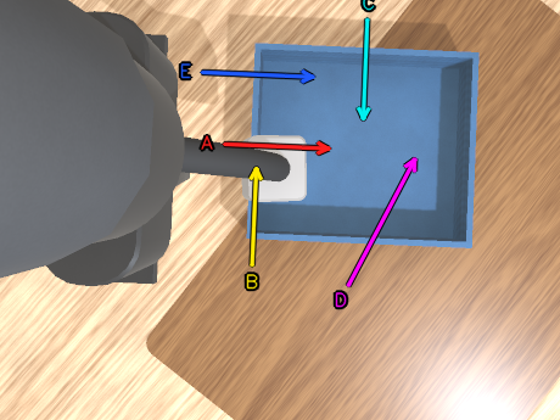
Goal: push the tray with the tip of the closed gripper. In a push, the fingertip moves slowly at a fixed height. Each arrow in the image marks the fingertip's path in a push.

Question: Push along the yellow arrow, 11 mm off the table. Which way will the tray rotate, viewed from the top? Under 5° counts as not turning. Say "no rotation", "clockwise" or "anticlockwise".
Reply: clockwise
